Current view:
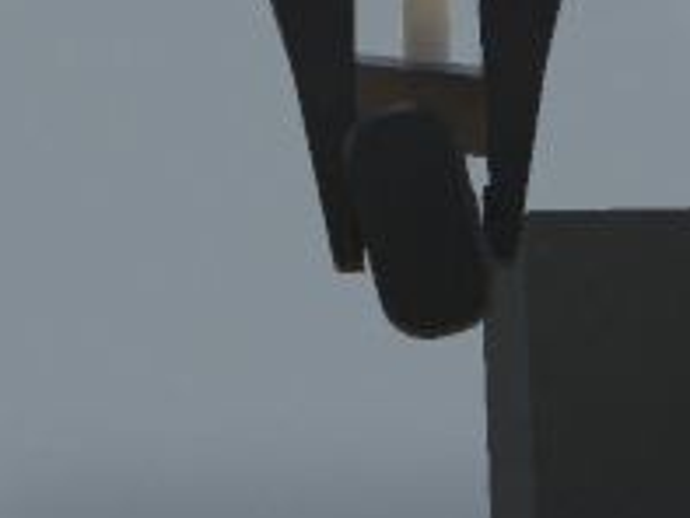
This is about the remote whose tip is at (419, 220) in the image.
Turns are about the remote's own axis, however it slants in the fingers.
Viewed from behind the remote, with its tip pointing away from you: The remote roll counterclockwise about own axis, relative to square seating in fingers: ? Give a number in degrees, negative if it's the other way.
-13

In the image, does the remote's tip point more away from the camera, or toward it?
toward
